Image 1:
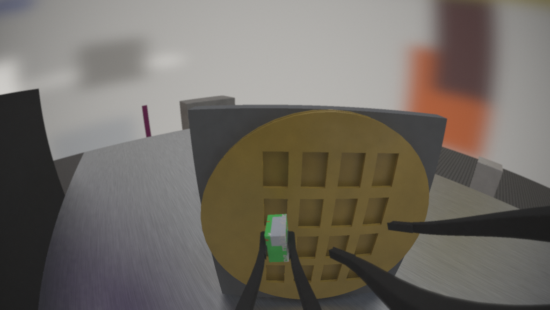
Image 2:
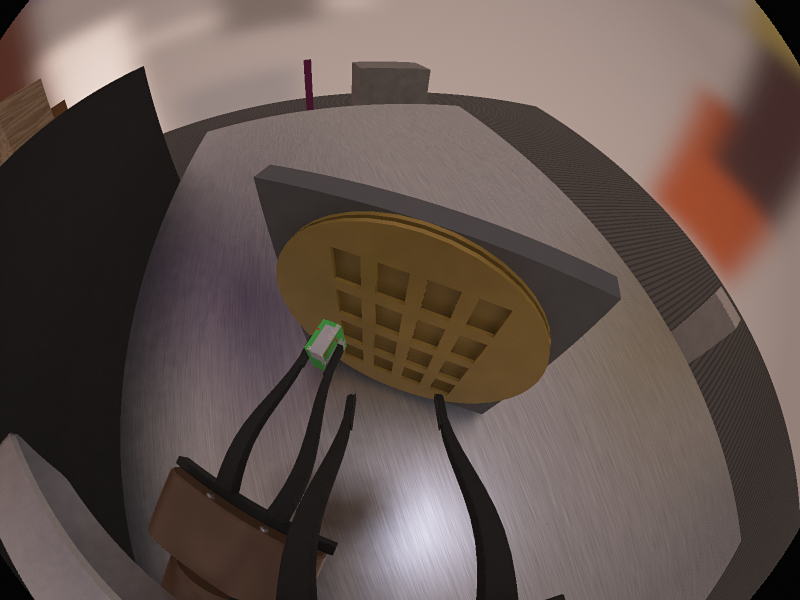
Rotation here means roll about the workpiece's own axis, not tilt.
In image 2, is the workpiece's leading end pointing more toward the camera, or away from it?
Away
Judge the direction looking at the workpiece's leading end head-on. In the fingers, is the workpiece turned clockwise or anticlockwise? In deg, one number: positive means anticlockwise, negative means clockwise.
-6
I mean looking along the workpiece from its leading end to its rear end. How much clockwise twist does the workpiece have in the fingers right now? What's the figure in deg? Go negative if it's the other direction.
6
